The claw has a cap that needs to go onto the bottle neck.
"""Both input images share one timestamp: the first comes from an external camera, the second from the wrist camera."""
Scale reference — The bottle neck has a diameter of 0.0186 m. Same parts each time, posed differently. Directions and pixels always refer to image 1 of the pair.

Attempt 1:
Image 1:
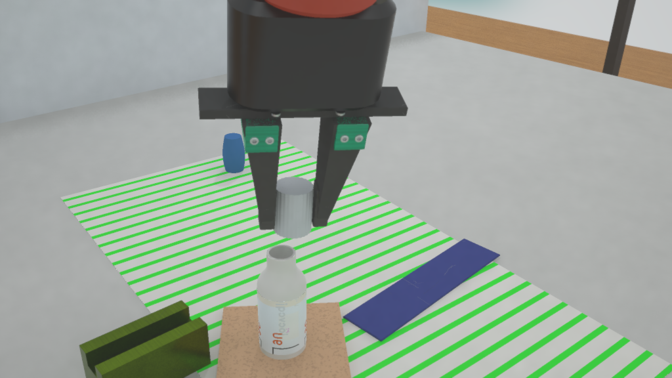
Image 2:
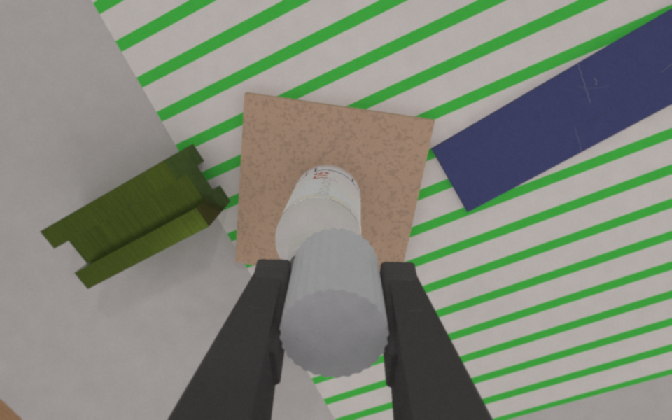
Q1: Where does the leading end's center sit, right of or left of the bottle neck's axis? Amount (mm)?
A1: 7.1 mm right

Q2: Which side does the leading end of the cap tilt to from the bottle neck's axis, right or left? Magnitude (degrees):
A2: 2° left

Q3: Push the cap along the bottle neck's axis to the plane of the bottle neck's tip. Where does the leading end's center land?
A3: (292, 243)

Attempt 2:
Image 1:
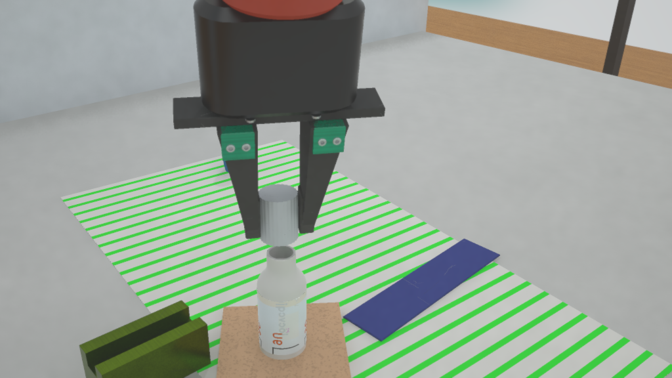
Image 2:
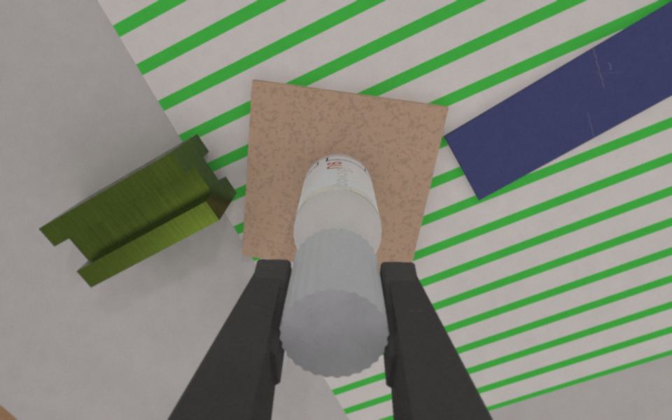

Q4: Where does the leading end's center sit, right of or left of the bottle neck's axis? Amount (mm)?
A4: 1.1 mm left

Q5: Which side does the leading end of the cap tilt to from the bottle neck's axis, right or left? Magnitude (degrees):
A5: 0°

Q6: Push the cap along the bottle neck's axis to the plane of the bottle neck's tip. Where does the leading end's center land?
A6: (279, 248)
